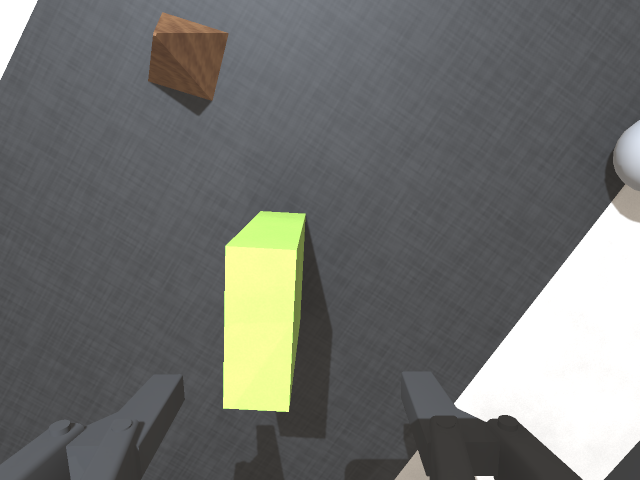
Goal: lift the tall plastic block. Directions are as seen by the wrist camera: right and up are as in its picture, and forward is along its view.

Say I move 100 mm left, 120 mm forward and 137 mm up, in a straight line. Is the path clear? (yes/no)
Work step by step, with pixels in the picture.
Path of the gripper's tip: (292, 386) to (135, 85)
Height above the table: 113 mm to -31 mm
After 70 mm, a finger hits the tall plastic block at (296, 250).
Answer: no
